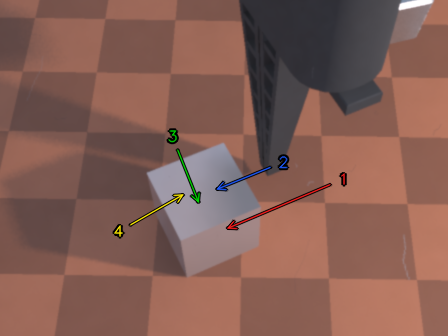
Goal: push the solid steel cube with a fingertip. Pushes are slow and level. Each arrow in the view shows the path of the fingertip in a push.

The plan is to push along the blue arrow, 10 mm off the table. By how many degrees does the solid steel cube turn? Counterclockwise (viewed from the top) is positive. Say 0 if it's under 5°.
11

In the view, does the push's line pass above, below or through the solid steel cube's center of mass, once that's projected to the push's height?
Above it

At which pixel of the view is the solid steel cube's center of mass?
[205, 211]

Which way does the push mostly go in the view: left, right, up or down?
left

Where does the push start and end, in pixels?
From [270, 167] to [217, 189]
